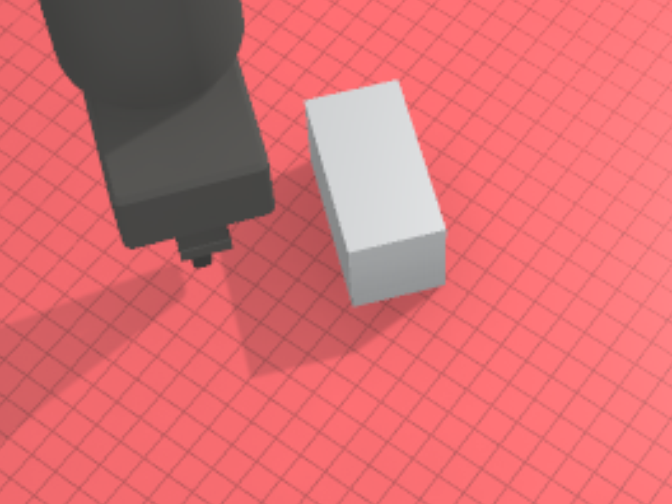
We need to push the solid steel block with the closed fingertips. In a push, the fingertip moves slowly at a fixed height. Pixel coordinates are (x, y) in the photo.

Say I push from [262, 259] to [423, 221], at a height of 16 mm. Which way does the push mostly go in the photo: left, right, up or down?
right

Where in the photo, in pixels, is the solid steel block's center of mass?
[375, 193]

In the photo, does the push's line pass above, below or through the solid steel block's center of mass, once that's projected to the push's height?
Below it

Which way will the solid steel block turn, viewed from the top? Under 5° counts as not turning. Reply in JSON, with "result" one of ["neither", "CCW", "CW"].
{"result": "CCW"}
